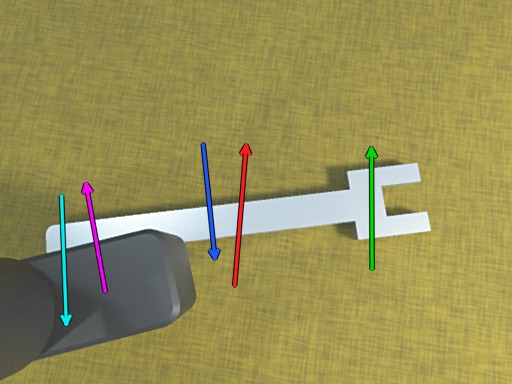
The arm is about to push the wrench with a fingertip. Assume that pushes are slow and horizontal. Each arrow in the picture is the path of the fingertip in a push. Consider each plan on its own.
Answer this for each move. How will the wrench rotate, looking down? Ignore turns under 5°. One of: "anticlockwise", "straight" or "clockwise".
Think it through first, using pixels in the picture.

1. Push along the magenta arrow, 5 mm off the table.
Center of mass: (254, 217)
Path: (105, 291) to (86, 184)
Looking along the push, its line passes 109 mm left of the center of mass.
Pushing on the left turns it clockwise.
Answer: clockwise

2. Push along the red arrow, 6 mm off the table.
Center of mass: (254, 217)
Path: (234, 285) to (246, 145)
Looking along the push, its line passes 10 mm left of the center of mass.
Pushing on the left turns it clockwise.
Answer: clockwise
